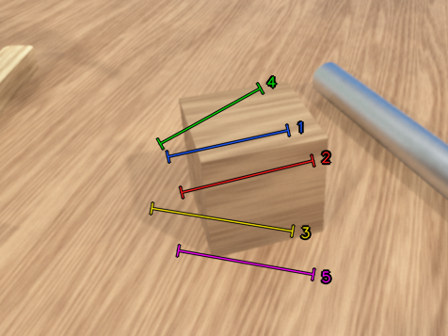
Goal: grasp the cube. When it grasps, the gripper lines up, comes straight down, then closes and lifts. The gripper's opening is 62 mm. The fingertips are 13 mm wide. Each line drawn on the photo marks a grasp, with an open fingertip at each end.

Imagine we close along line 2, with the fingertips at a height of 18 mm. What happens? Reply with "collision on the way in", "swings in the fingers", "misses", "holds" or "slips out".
holds
